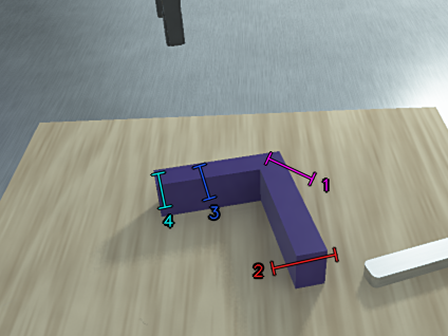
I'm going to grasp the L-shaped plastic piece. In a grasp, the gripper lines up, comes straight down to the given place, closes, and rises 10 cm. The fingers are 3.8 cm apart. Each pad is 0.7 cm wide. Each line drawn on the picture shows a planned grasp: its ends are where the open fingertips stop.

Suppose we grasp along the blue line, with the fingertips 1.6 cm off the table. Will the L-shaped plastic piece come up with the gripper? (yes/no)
yes
